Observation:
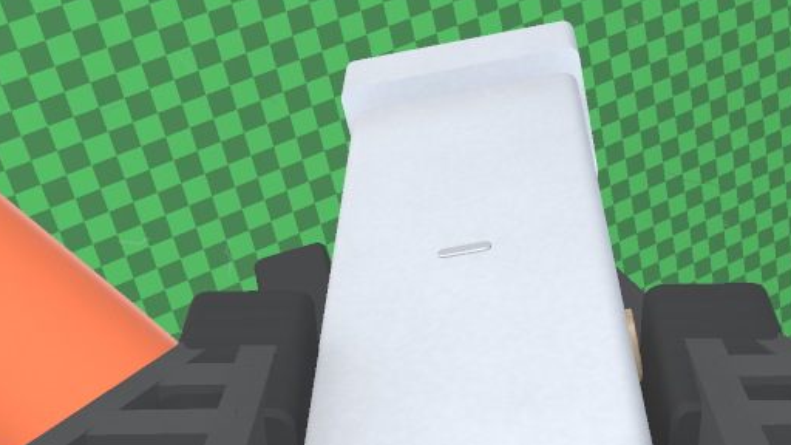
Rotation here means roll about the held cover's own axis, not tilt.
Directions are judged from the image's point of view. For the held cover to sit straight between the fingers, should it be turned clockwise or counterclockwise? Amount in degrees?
clockwise, 10°
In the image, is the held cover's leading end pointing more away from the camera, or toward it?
away
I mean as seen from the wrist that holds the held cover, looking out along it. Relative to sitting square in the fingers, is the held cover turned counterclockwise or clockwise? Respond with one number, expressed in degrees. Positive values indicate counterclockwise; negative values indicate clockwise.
10
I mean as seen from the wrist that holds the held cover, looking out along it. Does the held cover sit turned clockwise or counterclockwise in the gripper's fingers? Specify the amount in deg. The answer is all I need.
counterclockwise, 10°
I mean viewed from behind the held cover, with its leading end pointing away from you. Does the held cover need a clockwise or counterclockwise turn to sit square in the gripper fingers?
clockwise
